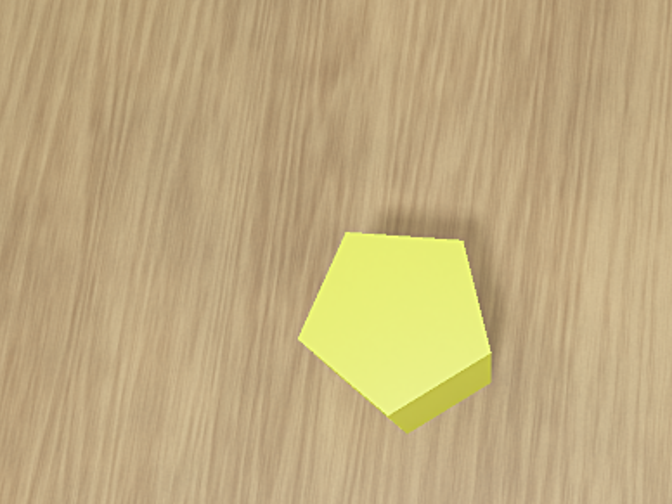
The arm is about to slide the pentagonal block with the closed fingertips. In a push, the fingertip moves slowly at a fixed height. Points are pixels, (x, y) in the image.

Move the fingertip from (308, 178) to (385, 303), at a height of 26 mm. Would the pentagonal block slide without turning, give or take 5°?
Yes.
